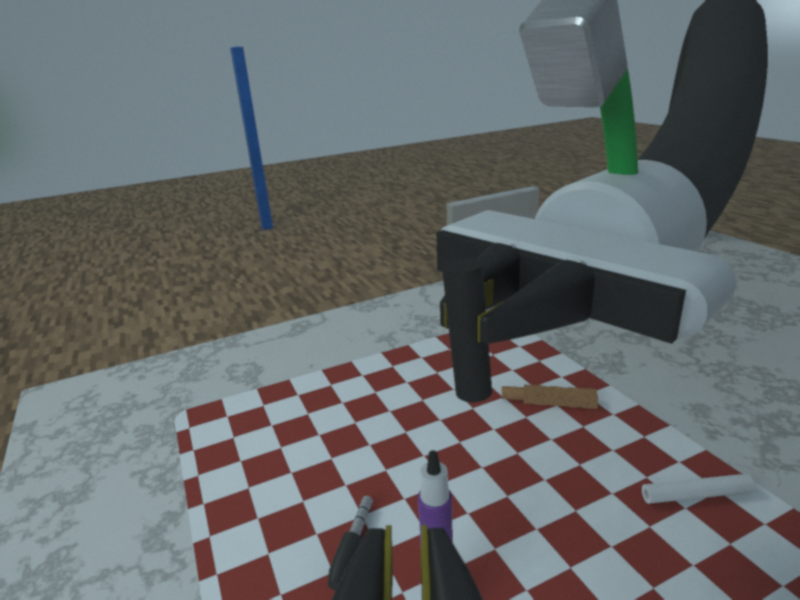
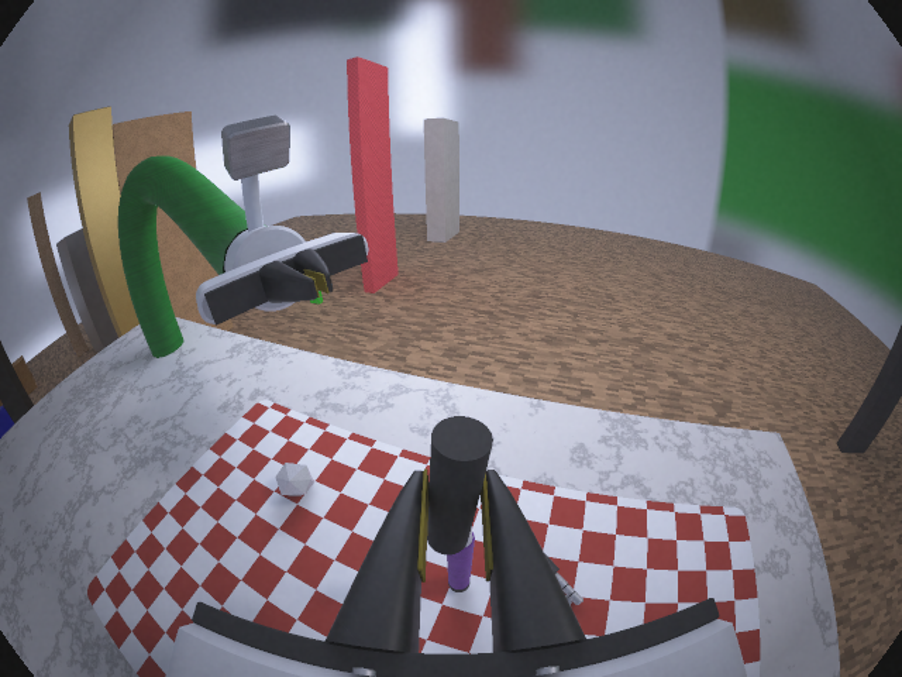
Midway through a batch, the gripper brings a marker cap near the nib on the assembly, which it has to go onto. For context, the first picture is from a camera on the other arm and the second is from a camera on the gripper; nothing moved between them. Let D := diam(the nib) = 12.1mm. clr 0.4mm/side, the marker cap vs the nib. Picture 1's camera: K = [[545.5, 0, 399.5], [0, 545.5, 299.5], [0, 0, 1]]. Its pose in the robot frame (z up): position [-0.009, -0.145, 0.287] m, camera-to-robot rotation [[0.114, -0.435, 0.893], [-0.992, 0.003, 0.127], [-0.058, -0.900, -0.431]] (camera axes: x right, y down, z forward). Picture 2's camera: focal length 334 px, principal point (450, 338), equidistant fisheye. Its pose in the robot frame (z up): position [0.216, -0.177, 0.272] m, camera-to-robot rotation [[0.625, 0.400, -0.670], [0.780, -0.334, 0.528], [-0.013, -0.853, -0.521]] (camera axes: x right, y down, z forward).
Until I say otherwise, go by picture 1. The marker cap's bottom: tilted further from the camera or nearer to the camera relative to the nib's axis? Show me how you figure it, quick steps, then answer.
If it were straight, the marker cap would be seen about 55° from end-on
It's seen about 57° from end-on
Its rear end leans 57 - 55 = 2° further from the camera, so its bottom points nearer to the camera
So: nearer

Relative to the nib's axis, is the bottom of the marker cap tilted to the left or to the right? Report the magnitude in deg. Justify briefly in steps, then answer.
Bottom at (474, 392)
50 mm back along its center line: (463, 276)
If it were straight, that would be at (474, 278)
The difference has a component of 11.0 px to the left
At about 2.77 px/mm, that's 11.0 / 2.77 = 4.0 mm
Its rear end leans asin(4.0 / 50) = 5° that way, so its bottom points to the right
So: 5 degrees right

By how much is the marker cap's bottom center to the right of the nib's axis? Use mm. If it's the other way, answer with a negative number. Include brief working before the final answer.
Bottom at (474, 392), nib at (433, 453)
Gap along the axis ≈ 21.2 mm
Pushed straight on, it lands at (474, 434)
Its miss has a component of 41.3 px to the right
Scale that way ≈ 2.45 px/mm
Offset = 41.3 / 2.45 = 16.9 mm
So: 16.9

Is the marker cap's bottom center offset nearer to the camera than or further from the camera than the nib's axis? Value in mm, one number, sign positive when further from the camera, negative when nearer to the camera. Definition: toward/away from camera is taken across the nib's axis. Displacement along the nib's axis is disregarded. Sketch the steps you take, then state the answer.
Picture 1: bottom at (474, 392), nib at (433, 453)
Picture 2: bottom at (447, 537), nib at (460, 517)
Let g be the gap along the axis, d the offset away from picture 1's camera, and s the offset to the right in picture 1
s ≈ 16.8 mm
In picture 1 it looks 22.9 mm out along the axis: 0.75 g + 0.66 d - 0.03 s = 22.9
In picture 2 it looks -7.6 mm out along the axis: 0.47 g - 0.65 d - 0.6 s = -7.6
Solving: g = 21.1 mm, d = 11.5 mm
So: 11.5
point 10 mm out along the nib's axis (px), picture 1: (432, 433)
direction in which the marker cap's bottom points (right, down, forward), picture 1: [0.13, 0.91, 0.39]
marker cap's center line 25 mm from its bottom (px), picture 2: (452, 502)
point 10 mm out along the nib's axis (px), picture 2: (460, 506)
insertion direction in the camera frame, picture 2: [0.01, 0.85, 0.52]
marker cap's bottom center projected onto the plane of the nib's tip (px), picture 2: (448, 557)
